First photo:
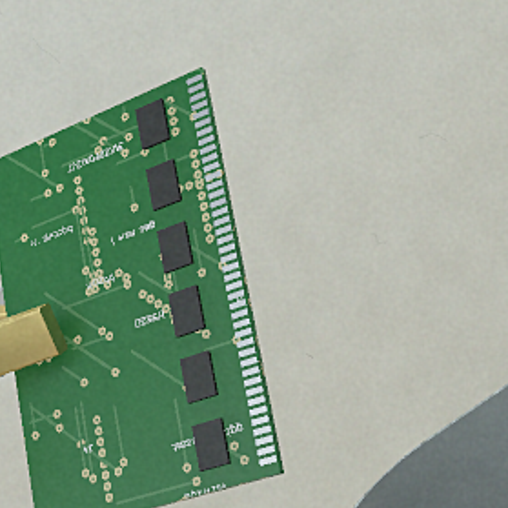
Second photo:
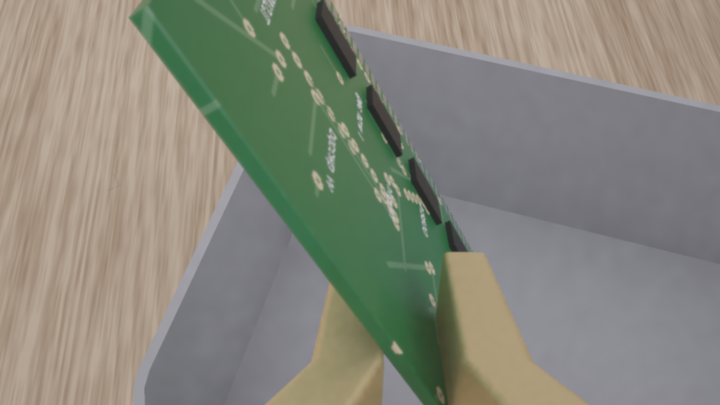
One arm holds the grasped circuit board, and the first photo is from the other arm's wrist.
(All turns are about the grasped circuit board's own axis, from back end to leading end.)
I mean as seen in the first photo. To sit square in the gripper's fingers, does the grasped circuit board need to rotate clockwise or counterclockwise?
counterclockwise
